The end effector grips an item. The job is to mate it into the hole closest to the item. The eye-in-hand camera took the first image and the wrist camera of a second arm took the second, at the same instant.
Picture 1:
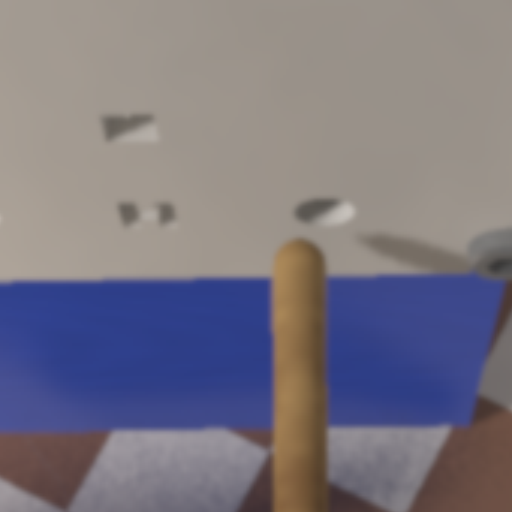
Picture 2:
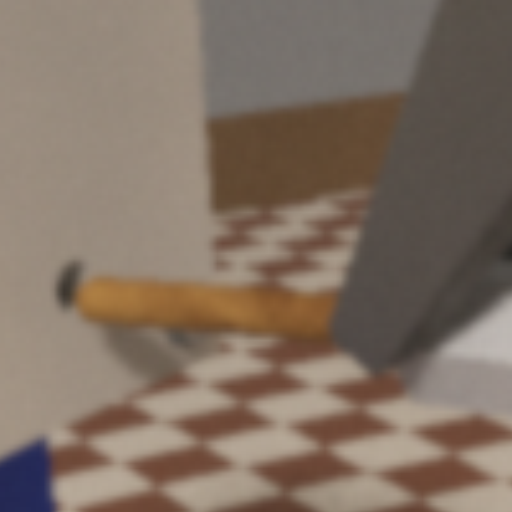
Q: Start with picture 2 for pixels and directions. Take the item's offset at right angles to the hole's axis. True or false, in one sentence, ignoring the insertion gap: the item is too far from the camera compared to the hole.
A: False, it is not too far from the camera.

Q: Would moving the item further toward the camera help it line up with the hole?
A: No

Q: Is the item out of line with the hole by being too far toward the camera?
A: Yes

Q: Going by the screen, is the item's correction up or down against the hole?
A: The correction is up on the screen.

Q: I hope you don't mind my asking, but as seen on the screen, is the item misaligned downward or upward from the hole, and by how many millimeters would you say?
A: Downward, 1 mm

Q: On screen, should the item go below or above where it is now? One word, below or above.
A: above
